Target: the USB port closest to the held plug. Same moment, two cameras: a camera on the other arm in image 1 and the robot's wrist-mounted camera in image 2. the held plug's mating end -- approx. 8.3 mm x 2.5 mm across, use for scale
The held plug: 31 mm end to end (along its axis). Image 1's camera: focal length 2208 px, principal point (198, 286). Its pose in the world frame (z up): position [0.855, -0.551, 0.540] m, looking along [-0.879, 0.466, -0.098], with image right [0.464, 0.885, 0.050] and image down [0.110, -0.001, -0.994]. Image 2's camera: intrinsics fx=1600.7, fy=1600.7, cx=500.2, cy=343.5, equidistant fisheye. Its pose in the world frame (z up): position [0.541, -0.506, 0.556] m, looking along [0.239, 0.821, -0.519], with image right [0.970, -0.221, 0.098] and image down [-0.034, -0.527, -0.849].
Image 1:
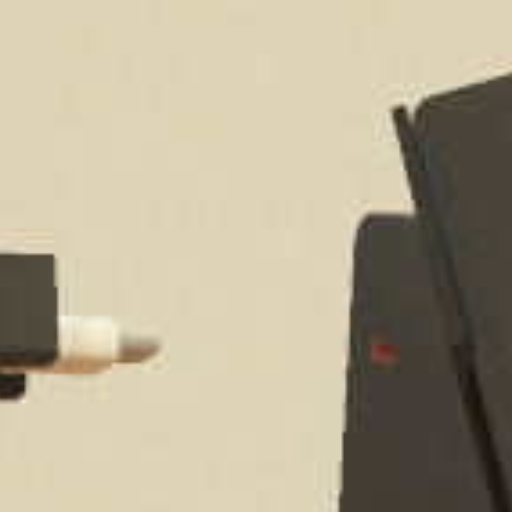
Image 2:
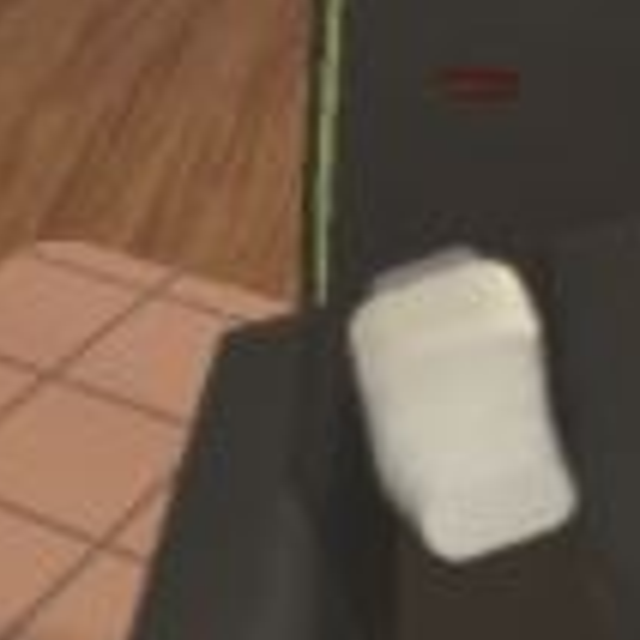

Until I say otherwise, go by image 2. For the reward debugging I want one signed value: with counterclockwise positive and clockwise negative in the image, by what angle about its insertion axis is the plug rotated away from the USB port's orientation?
22°
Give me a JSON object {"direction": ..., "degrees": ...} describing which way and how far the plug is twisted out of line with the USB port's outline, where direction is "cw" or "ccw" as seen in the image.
{"direction": "ccw", "degrees": 22}
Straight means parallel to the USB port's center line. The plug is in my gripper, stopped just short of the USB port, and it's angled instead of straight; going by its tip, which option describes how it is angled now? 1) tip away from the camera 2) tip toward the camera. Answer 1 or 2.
1
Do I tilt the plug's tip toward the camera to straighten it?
Yes.
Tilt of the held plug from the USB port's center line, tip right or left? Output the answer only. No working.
left
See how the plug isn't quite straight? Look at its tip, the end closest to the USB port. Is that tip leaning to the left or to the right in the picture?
Left
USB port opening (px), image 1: (383, 352)
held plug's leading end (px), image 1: (148, 350)
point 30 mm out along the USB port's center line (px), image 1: (197, 351)
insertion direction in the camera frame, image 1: [0.93, 0.01, 0.36]
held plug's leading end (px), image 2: (423, 274)
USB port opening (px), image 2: (479, 86)
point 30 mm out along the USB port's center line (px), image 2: (513, 236)
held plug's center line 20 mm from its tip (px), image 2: (466, 410)
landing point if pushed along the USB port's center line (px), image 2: (402, 91)
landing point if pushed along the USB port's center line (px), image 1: (362, 351)
